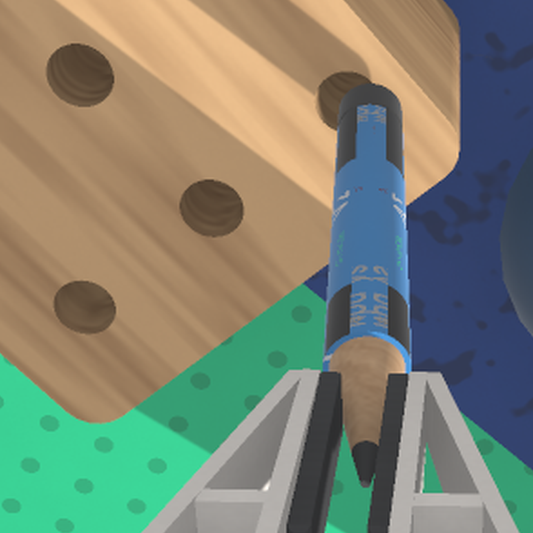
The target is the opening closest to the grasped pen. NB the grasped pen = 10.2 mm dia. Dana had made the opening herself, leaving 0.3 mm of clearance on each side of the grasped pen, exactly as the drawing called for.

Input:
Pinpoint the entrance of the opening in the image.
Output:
[347, 102]

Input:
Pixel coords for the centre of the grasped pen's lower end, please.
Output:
[370, 110]

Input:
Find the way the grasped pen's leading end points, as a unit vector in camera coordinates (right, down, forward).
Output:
[-0.08, -0.49, 0.87]

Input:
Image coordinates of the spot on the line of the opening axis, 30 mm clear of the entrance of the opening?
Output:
[333, 177]

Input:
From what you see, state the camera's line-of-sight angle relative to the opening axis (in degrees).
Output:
21.5 degrees

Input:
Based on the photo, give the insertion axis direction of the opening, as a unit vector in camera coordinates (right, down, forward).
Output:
[-0.02, -0.46, 0.89]

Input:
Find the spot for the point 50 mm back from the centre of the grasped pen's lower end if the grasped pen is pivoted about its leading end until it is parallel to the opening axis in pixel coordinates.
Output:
[348, 250]

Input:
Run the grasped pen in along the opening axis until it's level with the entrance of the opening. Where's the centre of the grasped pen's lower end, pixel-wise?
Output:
[371, 102]

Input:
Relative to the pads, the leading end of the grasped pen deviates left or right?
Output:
Left

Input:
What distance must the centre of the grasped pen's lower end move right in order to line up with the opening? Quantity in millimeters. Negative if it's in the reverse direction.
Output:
-4

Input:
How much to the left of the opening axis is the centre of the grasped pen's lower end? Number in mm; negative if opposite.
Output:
-4

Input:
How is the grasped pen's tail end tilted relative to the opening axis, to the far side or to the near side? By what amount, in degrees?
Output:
Far side, 1.4 degrees

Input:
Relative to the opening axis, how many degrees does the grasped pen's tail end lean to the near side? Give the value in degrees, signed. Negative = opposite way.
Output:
-1.4

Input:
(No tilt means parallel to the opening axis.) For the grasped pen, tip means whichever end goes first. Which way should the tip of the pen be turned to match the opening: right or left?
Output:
Right

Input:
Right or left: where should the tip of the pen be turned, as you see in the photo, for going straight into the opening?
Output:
right
